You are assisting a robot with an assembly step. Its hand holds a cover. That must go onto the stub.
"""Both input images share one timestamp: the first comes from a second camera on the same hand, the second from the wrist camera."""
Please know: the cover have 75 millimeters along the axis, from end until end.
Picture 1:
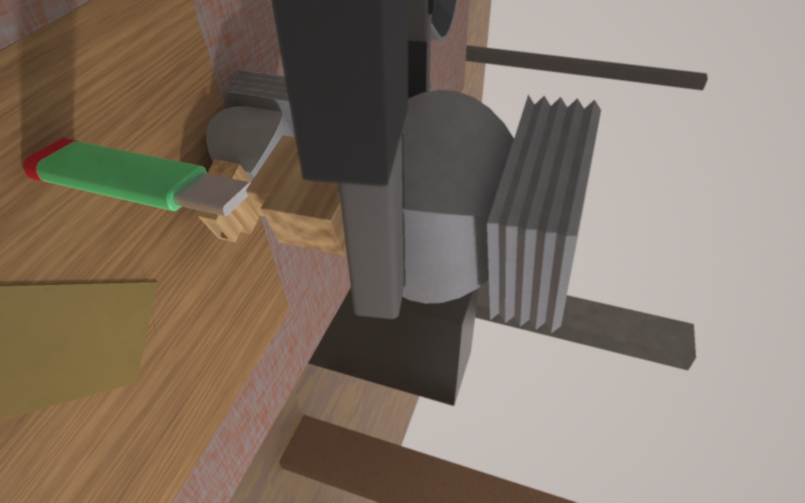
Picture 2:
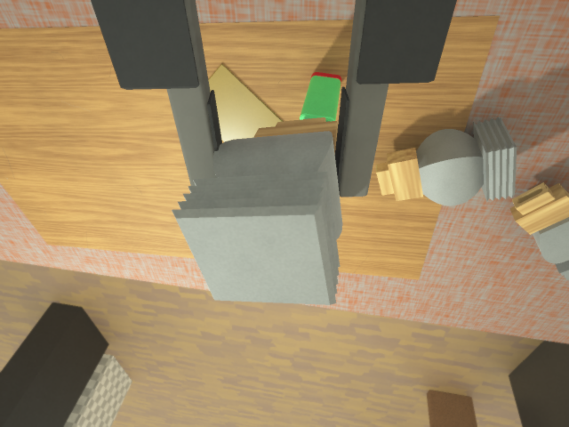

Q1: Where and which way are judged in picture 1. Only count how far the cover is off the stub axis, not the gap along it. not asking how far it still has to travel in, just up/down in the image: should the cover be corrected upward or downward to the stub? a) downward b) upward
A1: a
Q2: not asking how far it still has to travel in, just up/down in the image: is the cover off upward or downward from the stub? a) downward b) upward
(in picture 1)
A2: b
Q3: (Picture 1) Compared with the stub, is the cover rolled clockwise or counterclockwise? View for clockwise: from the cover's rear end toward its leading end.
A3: counterclockwise
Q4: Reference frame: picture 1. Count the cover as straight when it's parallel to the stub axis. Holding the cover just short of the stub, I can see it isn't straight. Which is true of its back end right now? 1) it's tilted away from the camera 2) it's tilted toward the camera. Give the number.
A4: 2
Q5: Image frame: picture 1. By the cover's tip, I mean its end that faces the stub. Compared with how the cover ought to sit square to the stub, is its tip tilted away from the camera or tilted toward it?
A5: Away from the camera
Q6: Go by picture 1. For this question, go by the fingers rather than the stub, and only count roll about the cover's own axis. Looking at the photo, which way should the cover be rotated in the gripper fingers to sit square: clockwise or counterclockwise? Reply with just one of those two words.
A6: clockwise
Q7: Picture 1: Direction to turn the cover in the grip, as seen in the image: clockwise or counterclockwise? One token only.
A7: clockwise
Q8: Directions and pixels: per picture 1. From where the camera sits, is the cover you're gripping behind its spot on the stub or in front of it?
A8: In front
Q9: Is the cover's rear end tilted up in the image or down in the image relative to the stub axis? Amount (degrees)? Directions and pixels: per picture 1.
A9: up, 2°
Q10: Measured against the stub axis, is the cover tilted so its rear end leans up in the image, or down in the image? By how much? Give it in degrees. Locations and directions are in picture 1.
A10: up, 2°
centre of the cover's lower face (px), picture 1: [270, 174]
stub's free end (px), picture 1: [238, 198]
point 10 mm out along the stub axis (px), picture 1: [269, 205]
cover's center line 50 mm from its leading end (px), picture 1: [464, 203]
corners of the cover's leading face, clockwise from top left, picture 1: [282, 134], [293, 161], [258, 216], [244, 190]
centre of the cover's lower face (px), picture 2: [302, 129]
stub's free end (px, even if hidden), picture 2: [313, 139]
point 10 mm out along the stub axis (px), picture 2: [310, 151]
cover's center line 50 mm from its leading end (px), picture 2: [277, 204]
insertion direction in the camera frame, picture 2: [0.17, -0.68, 0.71]
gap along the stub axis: 15.0 mm
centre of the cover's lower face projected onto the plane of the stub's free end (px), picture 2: [307, 112]
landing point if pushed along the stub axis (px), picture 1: [219, 164]
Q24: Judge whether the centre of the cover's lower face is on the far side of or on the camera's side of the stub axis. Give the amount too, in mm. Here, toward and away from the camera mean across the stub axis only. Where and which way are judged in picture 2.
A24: camera's side, 12.8 mm
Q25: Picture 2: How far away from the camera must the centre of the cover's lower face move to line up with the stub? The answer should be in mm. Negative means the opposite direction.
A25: 12.8
